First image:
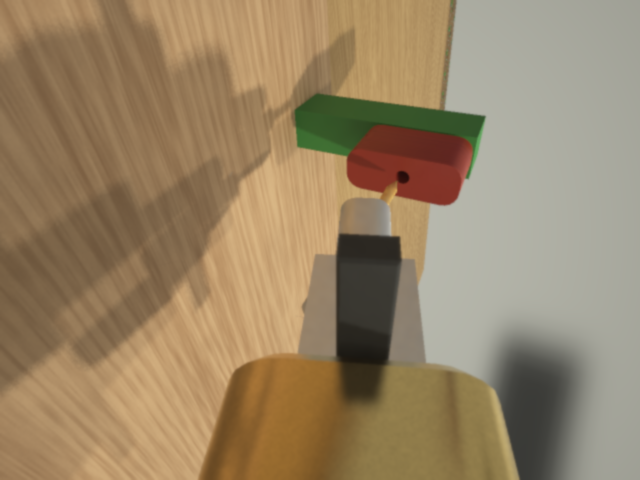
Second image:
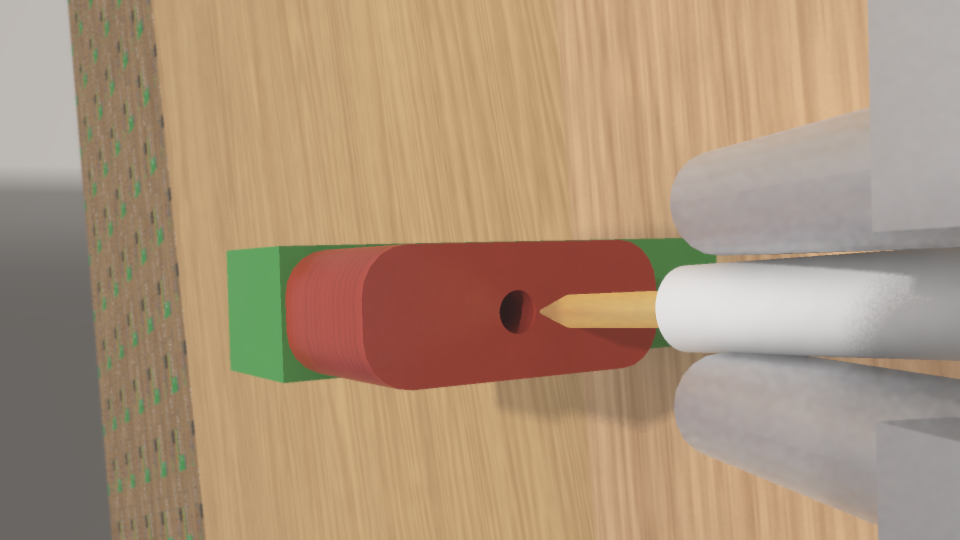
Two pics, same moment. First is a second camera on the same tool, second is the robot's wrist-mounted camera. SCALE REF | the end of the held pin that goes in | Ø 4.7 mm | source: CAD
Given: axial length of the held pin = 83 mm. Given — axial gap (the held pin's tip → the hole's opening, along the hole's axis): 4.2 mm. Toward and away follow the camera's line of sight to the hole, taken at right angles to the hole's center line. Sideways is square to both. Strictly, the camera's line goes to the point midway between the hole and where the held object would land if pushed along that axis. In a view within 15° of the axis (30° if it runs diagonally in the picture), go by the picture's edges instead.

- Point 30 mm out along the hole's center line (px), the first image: (380,212)
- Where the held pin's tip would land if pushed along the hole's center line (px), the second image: (525,311)
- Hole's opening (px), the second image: (518,311)

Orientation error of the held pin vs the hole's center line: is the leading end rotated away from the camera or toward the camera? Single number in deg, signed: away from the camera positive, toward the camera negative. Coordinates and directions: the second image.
0

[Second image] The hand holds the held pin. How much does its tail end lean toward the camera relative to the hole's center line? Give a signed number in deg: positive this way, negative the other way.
0

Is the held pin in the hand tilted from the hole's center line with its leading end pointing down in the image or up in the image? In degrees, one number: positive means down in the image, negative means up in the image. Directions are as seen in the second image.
2
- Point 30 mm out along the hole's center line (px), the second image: (649,318)

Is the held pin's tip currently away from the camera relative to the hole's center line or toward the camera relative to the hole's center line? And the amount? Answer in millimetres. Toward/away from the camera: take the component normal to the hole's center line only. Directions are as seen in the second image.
Away, 1 mm
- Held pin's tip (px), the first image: (396,181)
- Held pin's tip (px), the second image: (541,311)
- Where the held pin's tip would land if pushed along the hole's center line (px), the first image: (399,176)
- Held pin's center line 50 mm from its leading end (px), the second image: (813,306)
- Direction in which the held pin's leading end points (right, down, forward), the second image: [-0.53, 0.05, 0.85]
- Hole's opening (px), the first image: (402,177)
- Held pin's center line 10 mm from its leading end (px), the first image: (389,193)
